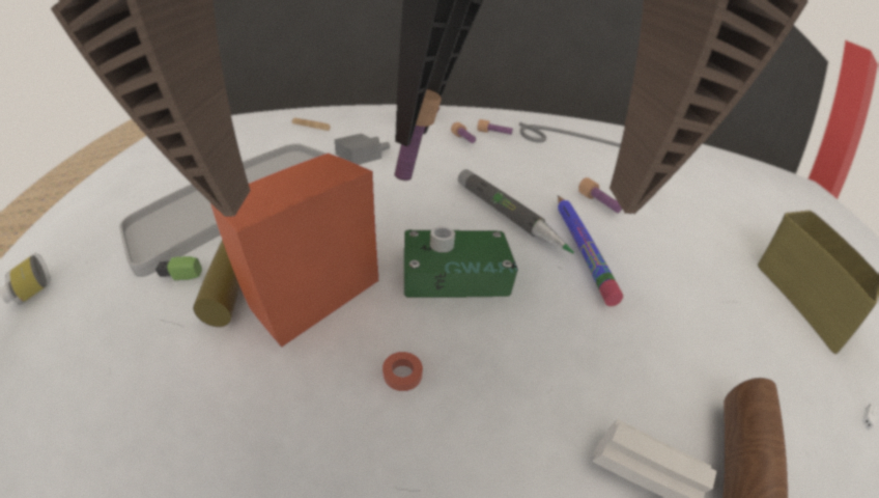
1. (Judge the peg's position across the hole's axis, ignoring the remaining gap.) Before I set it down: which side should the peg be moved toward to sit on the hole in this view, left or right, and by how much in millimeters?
Right, 22 millimeters
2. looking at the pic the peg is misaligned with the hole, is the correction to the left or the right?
to the right
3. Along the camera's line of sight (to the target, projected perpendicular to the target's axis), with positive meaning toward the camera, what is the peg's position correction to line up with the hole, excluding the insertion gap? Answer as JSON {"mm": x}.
{"mm": 7}
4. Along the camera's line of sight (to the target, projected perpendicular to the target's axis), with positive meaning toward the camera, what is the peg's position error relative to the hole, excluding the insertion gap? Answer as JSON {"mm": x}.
{"mm": -7}
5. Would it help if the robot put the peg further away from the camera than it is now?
No
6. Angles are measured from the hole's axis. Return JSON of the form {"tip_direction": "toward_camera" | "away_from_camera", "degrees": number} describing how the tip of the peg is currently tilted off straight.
{"tip_direction": "away_from_camera", "degrees": 5}
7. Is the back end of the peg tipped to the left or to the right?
right
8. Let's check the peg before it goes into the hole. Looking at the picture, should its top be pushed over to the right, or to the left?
Left
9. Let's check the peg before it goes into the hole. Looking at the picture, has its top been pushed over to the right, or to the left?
Right
